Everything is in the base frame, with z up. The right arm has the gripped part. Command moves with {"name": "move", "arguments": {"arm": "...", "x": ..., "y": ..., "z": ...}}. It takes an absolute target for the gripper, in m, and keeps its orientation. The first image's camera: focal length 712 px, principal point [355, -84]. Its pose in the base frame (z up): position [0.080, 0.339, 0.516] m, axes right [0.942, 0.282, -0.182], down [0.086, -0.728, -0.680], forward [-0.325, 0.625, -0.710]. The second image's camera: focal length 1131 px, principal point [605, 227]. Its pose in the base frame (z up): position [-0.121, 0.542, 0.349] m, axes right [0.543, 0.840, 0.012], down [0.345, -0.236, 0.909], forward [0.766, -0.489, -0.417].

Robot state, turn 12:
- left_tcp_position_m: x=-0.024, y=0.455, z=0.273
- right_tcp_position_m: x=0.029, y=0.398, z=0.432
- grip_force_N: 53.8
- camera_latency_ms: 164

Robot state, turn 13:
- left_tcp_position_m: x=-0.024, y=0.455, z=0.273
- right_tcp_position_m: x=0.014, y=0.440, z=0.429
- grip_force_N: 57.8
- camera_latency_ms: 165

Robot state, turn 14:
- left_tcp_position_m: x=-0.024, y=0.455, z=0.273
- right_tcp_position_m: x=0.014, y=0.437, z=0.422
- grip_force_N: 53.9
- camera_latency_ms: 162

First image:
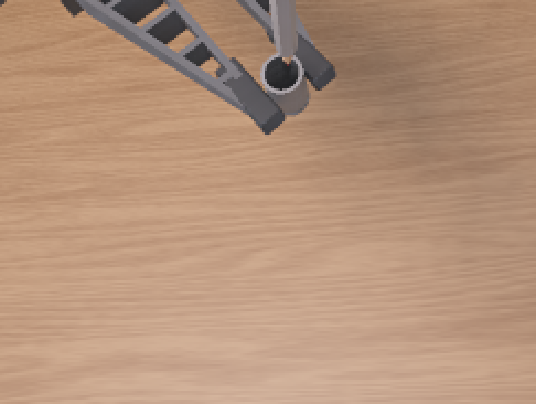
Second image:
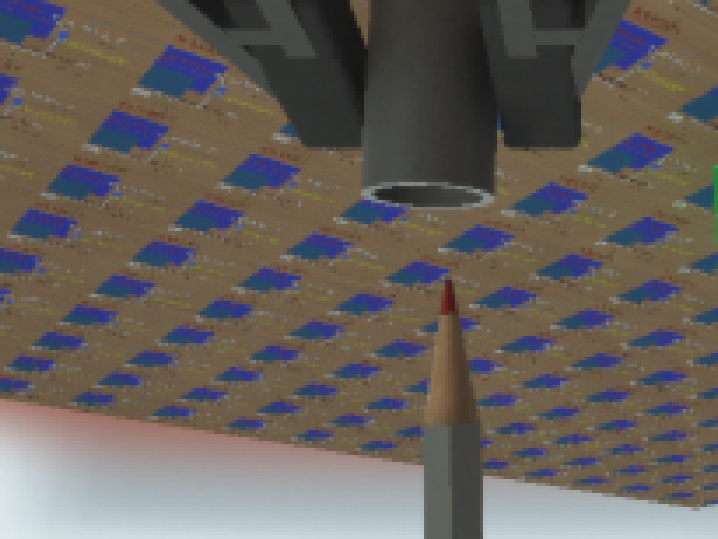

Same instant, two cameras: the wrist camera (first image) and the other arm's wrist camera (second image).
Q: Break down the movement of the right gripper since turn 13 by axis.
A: x=0.000, y=-0.003, z=-0.007
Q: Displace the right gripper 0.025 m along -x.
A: {"name": "move", "arguments": {"arm": "right", "x": -0.011, "y": 0.437, "z": 0.422}}
